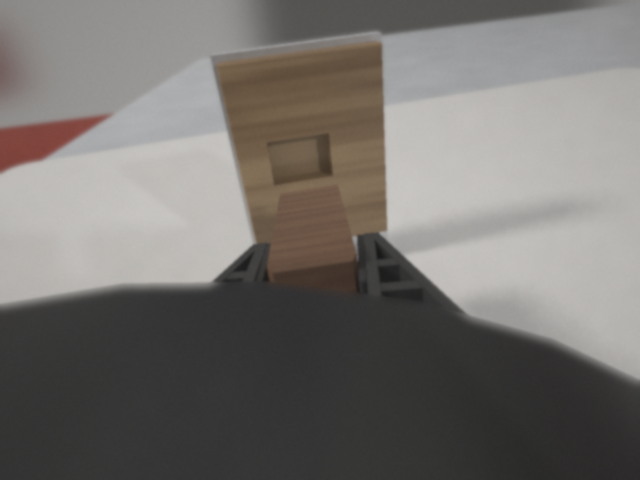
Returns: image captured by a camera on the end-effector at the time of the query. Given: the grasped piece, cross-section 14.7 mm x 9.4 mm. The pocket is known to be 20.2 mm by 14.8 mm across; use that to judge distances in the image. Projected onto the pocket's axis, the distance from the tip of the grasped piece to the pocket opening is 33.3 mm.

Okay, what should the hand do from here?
Swing the grasped piece's back end 4° right and 8° to the far side, pivoting on its leading end. Then slide it straight in.

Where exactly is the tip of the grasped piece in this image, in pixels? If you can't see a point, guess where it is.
(311, 205)

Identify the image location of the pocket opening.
(300, 159)

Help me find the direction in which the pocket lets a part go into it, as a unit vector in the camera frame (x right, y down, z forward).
[-0.14, -0.49, 0.86]

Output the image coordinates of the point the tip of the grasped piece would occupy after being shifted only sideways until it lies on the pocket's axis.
(313, 202)

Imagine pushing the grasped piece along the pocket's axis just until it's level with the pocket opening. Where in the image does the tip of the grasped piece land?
(299, 162)
